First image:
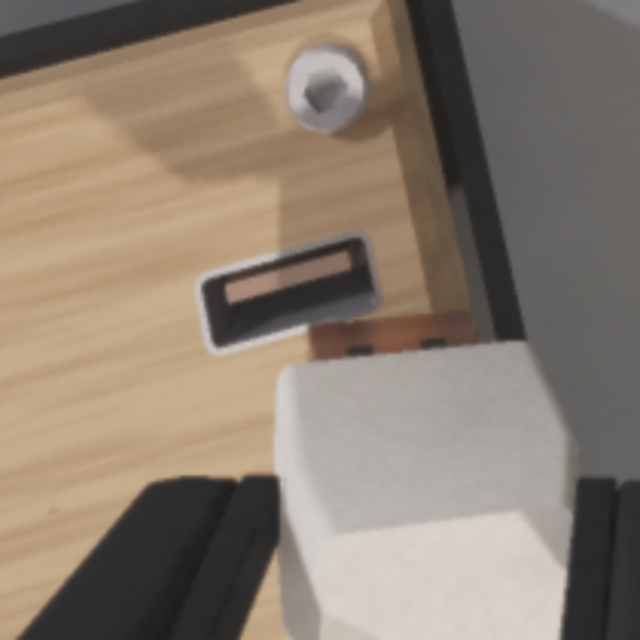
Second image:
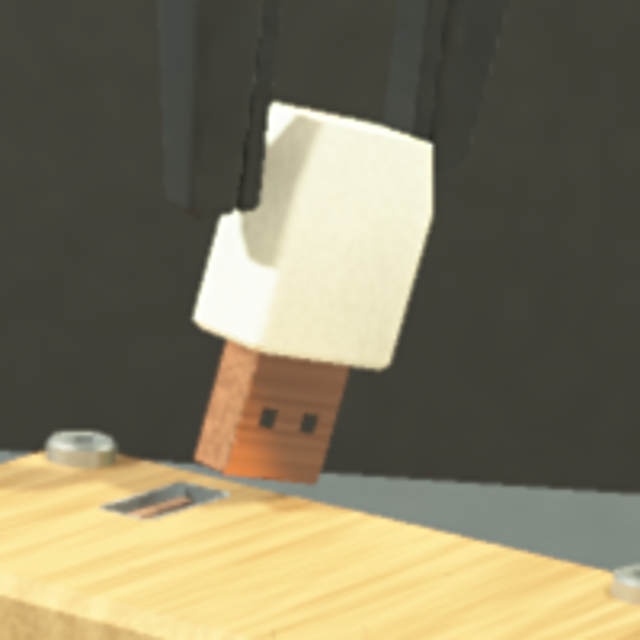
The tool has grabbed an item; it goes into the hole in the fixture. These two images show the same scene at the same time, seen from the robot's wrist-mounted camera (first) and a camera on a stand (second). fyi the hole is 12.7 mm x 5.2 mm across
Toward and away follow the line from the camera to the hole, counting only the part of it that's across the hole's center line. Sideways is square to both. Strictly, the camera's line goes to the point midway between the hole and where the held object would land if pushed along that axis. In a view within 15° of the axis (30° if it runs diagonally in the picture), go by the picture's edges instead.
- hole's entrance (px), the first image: (288, 292)
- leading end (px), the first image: (387, 346)
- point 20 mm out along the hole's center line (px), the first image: (238, 392)
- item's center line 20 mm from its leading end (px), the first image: (421, 478)
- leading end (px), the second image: (255, 473)
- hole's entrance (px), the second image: (165, 501)
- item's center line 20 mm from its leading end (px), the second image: (314, 262)
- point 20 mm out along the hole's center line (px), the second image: (178, 284)
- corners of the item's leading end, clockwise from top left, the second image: (192, 460), (285, 471), (317, 486), (224, 475)
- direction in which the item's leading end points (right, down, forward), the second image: [-0.27, 0.93, 0.24]
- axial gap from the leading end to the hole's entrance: 2.4 mm
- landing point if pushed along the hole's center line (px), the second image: (254, 498)
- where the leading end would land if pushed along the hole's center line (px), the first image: (390, 335)

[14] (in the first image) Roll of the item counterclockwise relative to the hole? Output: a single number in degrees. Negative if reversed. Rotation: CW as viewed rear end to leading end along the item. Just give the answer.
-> -14

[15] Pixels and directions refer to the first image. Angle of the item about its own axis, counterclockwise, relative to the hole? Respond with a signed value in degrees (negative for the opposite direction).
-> -14

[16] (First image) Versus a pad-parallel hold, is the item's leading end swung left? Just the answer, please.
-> yes

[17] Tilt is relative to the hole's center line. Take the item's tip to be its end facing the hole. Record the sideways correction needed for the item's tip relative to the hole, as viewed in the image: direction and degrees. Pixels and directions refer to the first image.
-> Right, 13°

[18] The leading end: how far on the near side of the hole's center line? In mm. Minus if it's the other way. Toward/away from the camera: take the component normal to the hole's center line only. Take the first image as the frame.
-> -0.3

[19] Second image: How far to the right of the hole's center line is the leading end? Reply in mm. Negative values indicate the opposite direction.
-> 8.1

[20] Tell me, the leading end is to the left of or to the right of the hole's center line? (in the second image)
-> right
